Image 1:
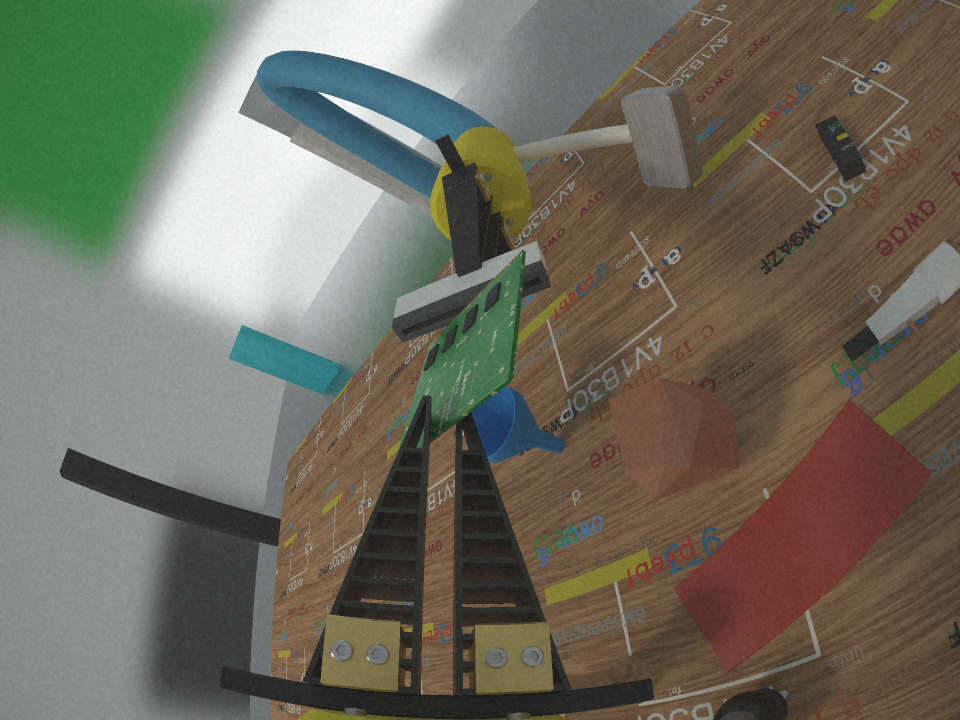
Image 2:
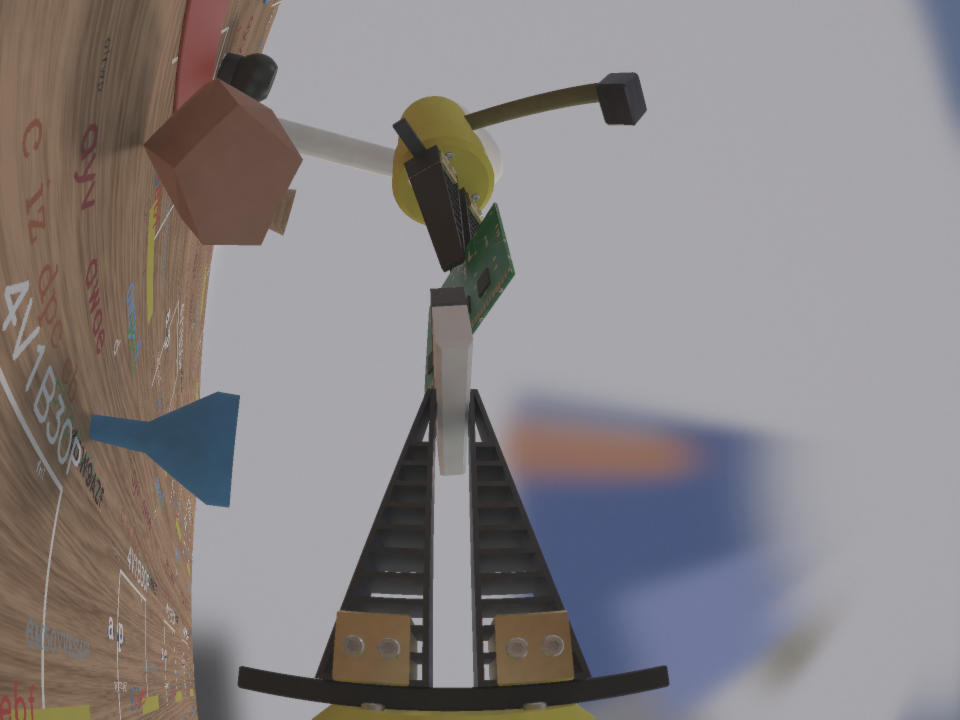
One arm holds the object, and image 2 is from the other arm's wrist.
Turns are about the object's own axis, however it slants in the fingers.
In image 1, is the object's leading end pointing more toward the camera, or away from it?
away
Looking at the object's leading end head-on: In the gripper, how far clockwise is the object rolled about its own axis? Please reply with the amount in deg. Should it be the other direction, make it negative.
-32
